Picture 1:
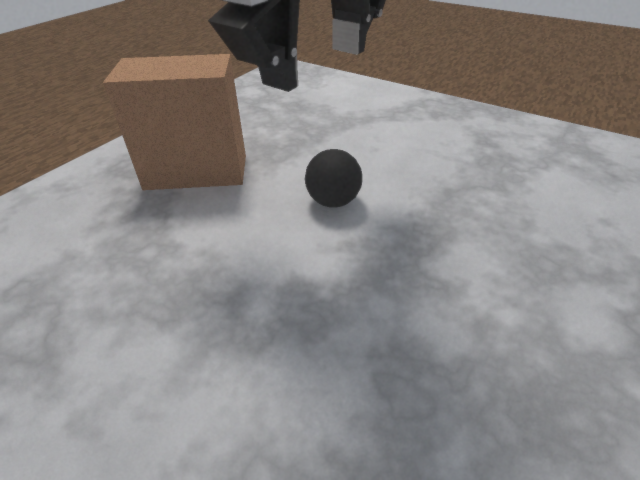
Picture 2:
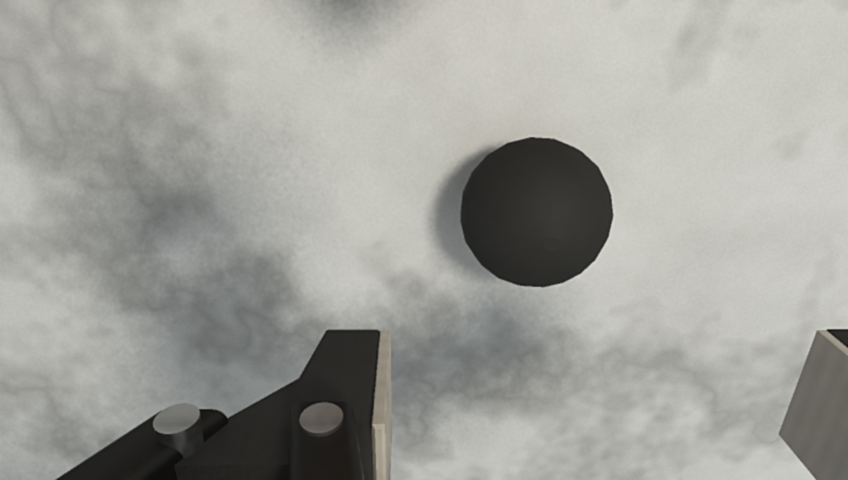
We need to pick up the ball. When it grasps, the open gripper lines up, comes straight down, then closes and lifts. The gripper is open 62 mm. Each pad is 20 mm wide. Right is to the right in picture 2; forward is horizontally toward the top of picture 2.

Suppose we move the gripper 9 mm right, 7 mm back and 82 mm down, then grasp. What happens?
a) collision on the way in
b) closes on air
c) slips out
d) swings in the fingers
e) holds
e

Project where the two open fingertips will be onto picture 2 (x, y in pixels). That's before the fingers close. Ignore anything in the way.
[432, 217] and [643, 218]

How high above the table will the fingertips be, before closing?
27 mm

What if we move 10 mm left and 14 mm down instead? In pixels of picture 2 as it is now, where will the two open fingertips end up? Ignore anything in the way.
[333, 333] and [688, 333]

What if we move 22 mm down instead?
[395, 309] and [722, 309]

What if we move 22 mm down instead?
[395, 306] and [720, 306]

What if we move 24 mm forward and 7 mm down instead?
[388, 224] and [812, 225]
